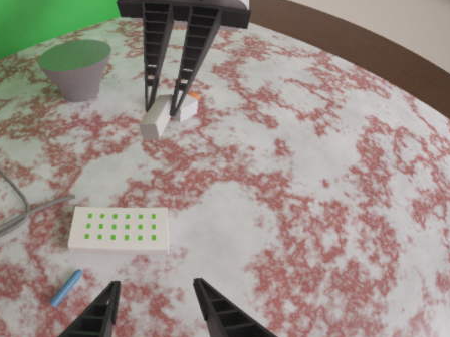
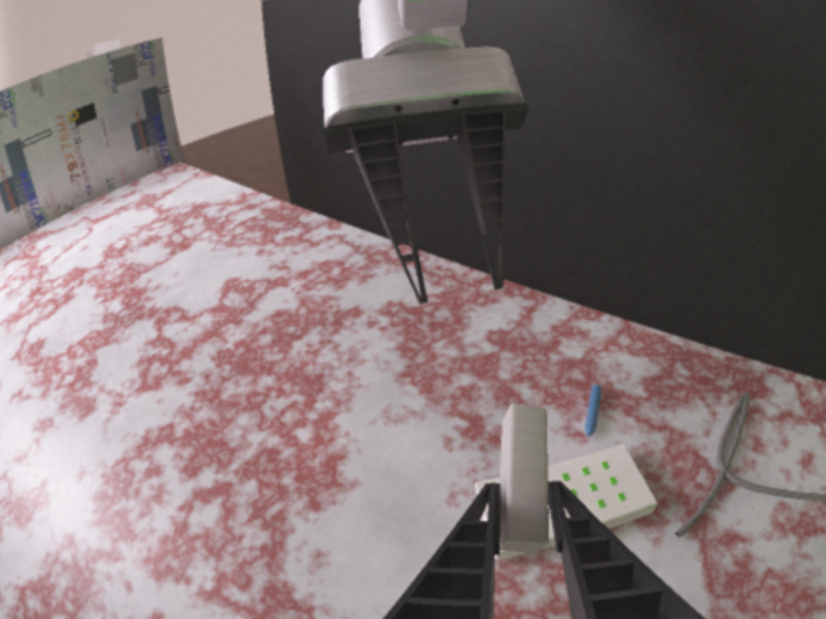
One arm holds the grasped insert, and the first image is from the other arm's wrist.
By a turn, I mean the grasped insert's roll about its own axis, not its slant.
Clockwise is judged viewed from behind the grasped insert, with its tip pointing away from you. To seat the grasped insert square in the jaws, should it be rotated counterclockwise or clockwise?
counterclockwise
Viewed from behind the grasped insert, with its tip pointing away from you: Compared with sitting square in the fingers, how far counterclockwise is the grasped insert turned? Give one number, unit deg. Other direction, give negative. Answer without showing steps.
-14.9
